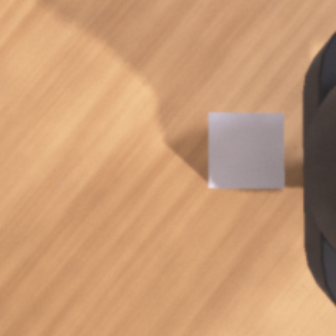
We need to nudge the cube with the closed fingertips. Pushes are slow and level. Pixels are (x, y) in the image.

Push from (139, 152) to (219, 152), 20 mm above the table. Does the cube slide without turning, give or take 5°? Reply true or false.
true
